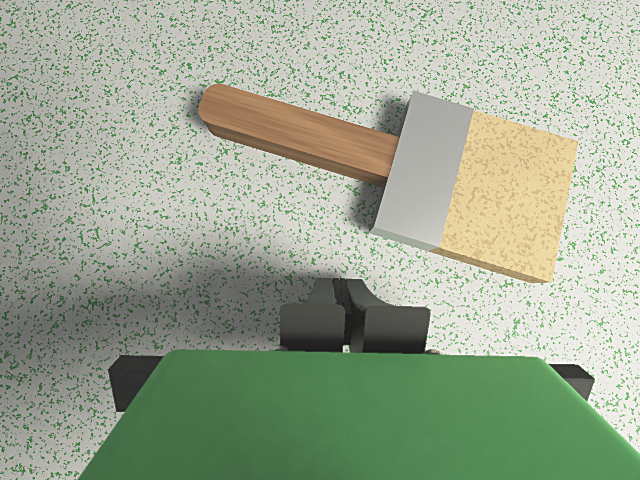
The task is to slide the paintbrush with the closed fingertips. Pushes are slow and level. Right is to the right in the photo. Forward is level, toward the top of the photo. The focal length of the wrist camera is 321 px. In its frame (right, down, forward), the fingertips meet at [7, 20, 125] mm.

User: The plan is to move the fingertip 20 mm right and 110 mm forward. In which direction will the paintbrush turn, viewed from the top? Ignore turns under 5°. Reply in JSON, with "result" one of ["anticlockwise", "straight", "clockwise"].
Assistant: {"result": "clockwise"}
